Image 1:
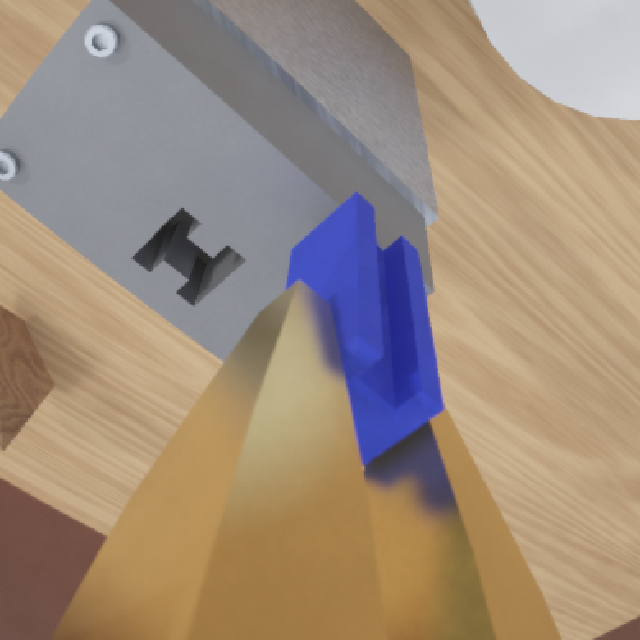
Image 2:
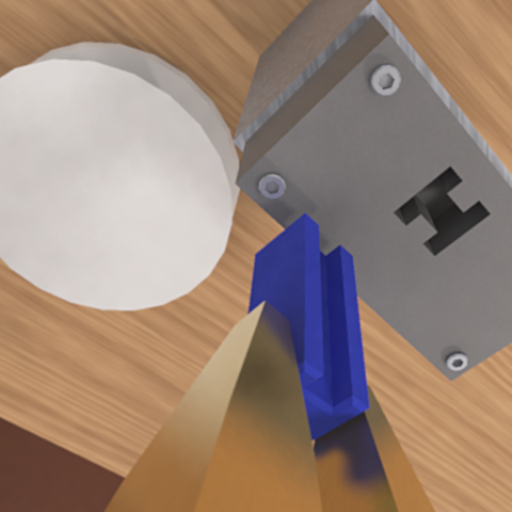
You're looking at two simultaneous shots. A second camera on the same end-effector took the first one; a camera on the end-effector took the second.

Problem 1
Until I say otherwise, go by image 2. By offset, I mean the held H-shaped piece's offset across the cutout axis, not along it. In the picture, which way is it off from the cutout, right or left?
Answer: left

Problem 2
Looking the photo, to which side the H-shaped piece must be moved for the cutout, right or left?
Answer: Right

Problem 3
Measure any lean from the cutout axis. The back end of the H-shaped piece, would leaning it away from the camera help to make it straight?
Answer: No

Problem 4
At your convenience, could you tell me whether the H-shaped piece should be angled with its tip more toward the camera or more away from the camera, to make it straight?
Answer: Away

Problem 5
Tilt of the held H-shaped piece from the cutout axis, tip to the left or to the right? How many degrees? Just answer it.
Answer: 2.2° right

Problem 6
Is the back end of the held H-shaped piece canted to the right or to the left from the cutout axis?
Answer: left
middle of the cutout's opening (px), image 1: (187, 259)
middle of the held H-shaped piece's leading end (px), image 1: (355, 247)
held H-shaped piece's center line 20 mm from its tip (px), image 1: (355, 312)
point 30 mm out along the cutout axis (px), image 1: (149, 373)
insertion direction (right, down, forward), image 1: [0.00, -0.57, 0.82]
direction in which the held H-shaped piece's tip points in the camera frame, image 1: [-0.01, -0.48, 0.88]
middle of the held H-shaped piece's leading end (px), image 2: (304, 252)
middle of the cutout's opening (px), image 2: (442, 213)
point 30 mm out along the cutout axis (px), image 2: (479, 289)
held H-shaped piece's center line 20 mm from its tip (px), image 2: (303, 315)
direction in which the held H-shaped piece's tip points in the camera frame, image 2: [-0.01, -0.64, 0.77]
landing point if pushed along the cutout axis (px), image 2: (303, 239)
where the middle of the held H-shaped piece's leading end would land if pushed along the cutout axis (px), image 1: (355, 229)

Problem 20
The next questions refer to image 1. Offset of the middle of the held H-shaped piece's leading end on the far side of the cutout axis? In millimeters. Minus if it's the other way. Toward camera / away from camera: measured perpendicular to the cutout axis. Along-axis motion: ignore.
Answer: -12.8

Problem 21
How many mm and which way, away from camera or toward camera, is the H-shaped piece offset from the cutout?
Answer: 12.8 mm toward the camera.
